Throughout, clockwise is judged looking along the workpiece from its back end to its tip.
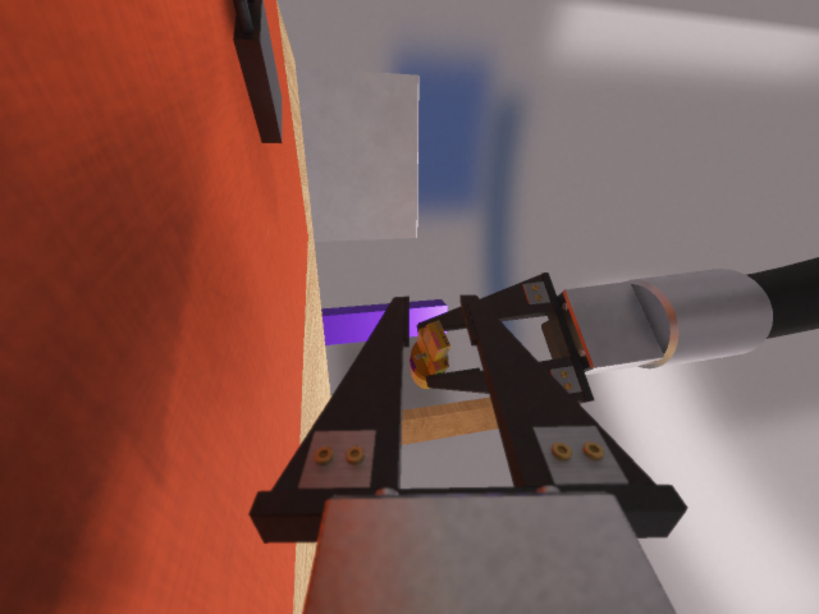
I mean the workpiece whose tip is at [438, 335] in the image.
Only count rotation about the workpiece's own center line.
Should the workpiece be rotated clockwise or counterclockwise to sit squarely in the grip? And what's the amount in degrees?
counterclockwise, 12 deg
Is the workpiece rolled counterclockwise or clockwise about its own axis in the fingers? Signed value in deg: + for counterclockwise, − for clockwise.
-12
